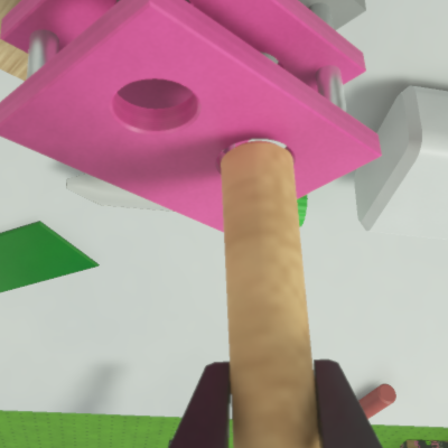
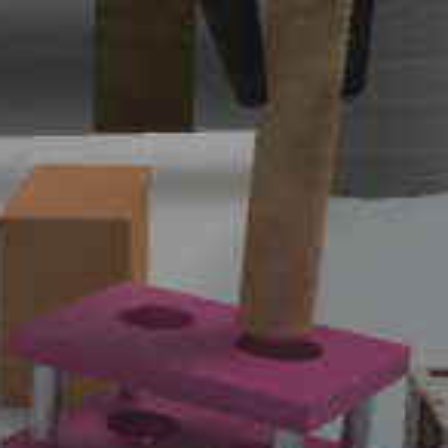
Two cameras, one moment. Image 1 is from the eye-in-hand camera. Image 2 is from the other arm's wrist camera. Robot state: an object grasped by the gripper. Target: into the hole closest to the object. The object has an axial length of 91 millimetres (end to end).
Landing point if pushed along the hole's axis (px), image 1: (255, 151)
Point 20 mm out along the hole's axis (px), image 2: (295, 229)
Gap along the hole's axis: 1.3 mm
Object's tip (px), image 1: (256, 157)
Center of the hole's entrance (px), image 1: (255, 162)
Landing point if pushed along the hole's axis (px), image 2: (272, 340)
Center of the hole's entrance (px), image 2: (280, 346)
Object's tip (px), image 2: (273, 332)
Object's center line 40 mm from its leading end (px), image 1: (271, 374)
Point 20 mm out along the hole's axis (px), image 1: (264, 260)
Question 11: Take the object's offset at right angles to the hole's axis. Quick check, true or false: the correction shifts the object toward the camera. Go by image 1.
False
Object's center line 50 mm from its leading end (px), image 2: (307, 27)
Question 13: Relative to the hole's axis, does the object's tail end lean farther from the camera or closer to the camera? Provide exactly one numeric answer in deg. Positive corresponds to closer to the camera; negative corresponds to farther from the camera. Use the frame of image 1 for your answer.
0.1
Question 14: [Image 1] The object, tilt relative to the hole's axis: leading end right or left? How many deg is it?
Right, 1.0 deg
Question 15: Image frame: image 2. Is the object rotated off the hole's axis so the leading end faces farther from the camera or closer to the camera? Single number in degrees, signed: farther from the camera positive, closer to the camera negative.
0.4
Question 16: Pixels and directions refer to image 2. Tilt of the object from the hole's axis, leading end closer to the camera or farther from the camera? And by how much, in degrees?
Farther, 0.4 deg
